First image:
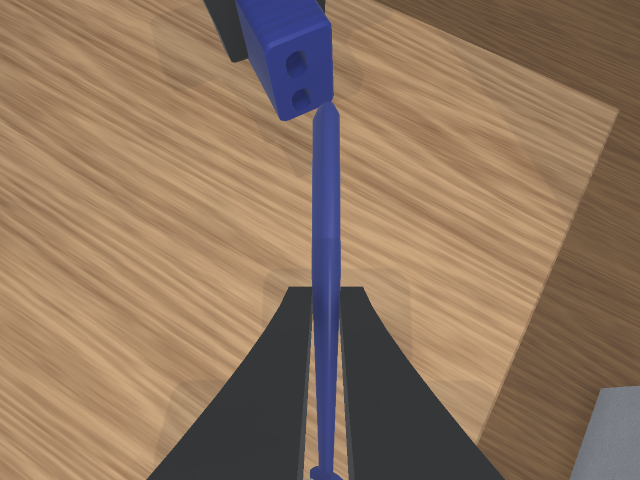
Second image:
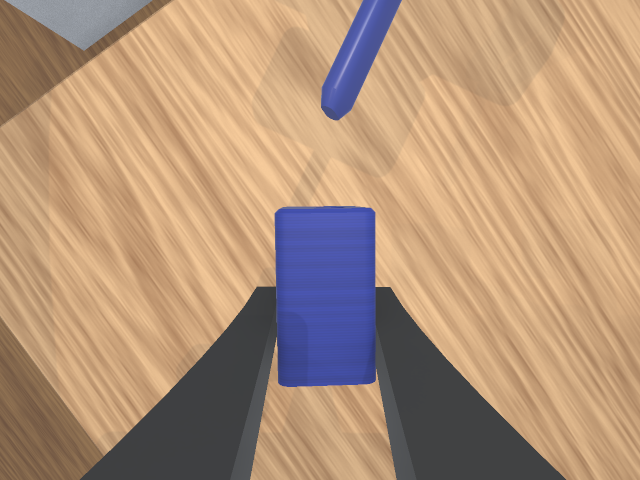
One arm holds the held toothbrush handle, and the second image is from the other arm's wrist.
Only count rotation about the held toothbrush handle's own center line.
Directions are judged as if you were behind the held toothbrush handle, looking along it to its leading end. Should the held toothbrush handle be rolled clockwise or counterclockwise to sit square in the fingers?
counterclockwise
